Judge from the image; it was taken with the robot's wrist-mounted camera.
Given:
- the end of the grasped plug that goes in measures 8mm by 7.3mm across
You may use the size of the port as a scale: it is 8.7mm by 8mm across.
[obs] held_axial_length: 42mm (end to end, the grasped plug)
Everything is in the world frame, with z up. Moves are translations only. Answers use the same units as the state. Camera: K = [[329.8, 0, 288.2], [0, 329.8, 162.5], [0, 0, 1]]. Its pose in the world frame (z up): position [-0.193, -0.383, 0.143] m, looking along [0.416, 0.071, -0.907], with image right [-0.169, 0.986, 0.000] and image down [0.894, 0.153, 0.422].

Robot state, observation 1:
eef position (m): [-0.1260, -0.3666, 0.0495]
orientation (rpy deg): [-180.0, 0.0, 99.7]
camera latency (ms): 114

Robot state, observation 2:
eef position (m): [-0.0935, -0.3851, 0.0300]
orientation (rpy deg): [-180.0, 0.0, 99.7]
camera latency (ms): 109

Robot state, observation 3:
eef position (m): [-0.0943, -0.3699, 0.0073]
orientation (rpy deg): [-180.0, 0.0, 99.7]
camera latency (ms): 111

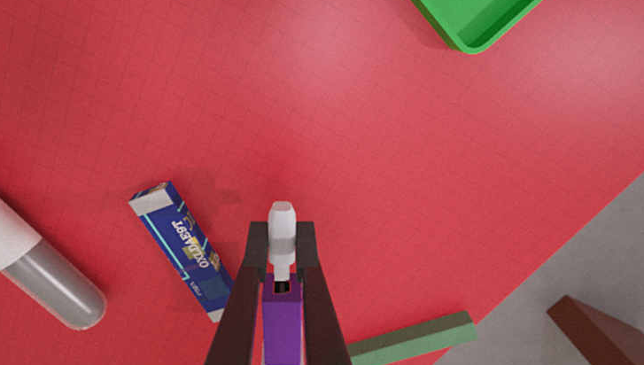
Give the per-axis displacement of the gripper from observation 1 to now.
[0.0317, -0.0033, -0.0422]
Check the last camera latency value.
111 ms
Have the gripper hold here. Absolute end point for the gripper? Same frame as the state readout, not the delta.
[-0.0943, -0.3699, 0.0073]
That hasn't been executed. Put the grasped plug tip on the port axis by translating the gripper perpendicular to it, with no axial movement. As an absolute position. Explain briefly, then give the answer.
Now at [-0.0943, -0.3699, 0.0073]
Move by [0.0000, 0.0000, -0.0003]
x: -0.0943 + 0.0000 = -0.0943
y: -0.3699 + 0.0000 = -0.3699
z: 0.0073 - 0.0003 = 0.0070
Answer: [-0.0943, -0.3699, 0.0070]
